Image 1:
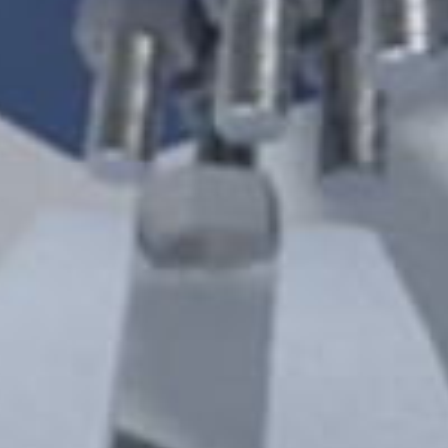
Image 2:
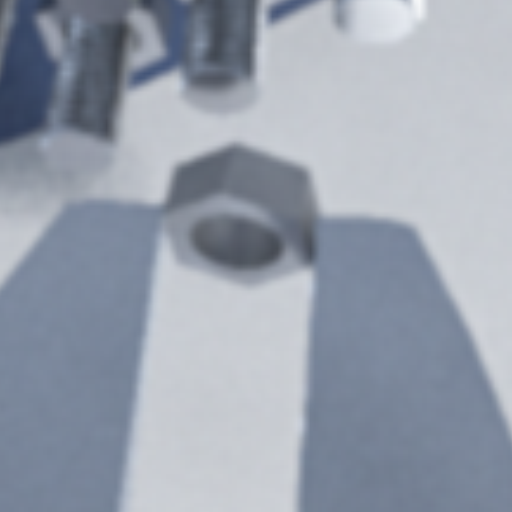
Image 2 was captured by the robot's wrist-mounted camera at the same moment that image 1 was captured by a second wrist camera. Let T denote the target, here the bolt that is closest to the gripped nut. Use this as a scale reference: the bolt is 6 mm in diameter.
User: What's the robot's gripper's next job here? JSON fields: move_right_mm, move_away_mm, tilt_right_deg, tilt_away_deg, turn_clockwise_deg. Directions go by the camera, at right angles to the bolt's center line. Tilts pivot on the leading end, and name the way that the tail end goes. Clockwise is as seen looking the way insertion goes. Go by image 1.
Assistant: {"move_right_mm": 2.9, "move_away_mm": 2.3, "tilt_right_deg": -6, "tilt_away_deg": -4, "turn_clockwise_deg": 0}
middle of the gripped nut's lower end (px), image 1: (208, 188)
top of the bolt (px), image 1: (251, 128)
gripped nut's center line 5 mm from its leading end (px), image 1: (209, 248)
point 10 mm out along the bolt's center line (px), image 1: (242, 240)
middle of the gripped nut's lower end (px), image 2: (249, 188)
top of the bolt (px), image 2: (218, 93)
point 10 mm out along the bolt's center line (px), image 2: (205, 201)
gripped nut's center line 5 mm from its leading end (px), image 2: (236, 241)
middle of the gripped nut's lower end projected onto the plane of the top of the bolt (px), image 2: (256, 115)
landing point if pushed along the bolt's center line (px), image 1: (215, 112)
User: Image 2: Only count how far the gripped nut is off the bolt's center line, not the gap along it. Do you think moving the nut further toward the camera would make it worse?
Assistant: No
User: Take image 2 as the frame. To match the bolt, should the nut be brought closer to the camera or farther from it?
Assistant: Closer
